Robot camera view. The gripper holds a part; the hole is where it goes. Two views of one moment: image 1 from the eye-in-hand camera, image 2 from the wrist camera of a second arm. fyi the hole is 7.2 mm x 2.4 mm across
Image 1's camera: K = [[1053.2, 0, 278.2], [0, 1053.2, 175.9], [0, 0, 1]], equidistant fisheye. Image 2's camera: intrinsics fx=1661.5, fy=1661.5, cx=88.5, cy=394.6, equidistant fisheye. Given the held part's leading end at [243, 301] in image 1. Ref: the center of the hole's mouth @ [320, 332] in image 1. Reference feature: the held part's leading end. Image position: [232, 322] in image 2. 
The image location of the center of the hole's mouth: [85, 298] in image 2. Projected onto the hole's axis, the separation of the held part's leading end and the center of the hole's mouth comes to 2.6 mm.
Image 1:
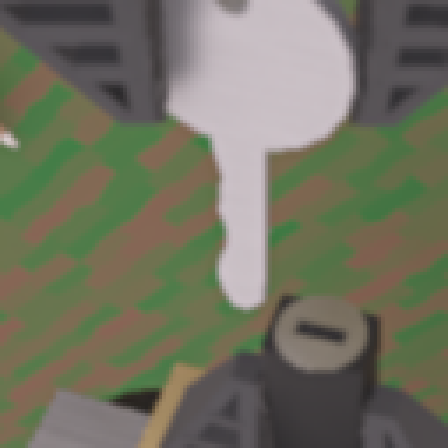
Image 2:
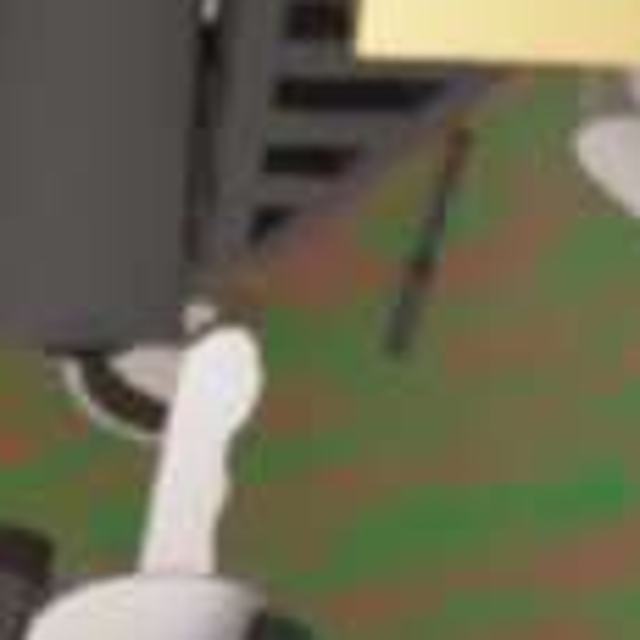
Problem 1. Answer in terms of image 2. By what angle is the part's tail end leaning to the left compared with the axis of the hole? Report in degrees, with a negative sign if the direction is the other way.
5
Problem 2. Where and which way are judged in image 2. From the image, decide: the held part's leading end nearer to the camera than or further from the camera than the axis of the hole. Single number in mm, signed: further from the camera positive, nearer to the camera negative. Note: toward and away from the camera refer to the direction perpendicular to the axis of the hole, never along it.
1
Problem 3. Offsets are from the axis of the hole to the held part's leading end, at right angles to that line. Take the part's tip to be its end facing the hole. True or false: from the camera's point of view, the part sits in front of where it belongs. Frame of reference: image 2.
False
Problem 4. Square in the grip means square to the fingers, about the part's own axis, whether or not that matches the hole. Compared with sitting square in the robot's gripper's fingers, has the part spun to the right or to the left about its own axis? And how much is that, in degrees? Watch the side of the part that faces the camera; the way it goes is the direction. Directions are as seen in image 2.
right, 20°
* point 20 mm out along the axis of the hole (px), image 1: [315, 239]
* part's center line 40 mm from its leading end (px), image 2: [167, 604]
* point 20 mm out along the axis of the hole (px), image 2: [84, 462]
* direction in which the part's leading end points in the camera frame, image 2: [0.09, -0.64, -0.76]
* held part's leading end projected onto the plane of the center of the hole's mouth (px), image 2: [234, 298]
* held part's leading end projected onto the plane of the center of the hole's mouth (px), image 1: [244, 312]
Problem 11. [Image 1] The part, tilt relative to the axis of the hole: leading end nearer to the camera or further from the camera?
further
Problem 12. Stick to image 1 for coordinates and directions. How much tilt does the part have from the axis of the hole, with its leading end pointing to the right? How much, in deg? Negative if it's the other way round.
-4
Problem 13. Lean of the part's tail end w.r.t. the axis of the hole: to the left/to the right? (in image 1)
right
